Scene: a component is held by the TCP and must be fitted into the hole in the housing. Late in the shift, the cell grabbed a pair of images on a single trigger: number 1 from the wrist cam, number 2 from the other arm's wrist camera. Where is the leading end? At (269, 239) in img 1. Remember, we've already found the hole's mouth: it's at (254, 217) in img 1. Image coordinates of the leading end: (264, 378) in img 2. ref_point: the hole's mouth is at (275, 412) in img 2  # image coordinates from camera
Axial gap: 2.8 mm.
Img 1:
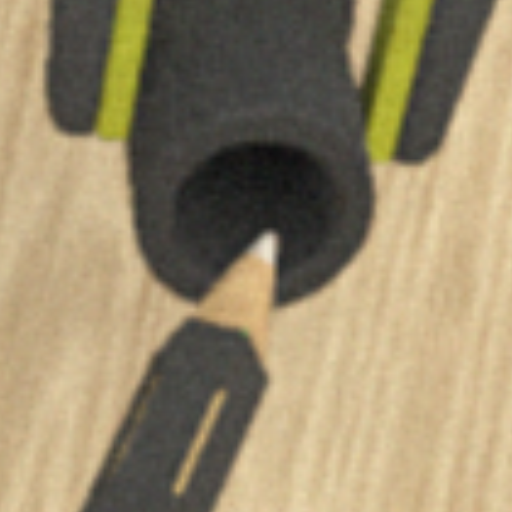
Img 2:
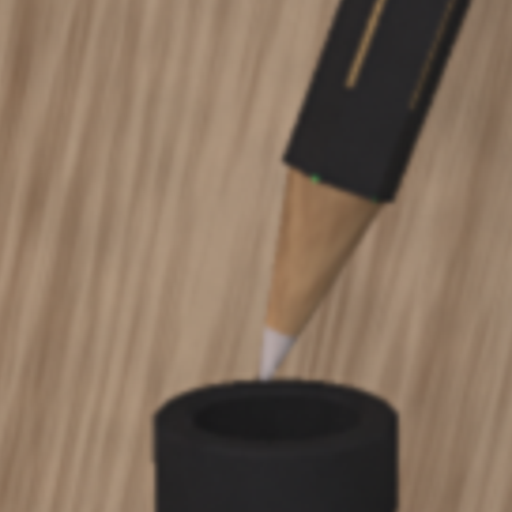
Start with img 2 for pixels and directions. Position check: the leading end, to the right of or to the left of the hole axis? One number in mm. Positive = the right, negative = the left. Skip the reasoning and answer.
-0.9
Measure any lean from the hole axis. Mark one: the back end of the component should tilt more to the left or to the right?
left
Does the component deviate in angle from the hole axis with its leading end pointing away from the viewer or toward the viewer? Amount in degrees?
toward, 3°
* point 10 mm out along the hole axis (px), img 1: (266, 296)
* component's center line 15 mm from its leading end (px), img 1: (216, 356)
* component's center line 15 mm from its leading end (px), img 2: (332, 196)
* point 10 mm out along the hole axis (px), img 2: (275, 287)
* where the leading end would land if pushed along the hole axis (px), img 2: (264, 412)
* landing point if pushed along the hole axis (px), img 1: (266, 217)
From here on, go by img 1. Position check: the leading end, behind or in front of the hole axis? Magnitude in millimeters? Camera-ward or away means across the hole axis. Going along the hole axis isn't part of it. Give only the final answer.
behind, 0.2 mm
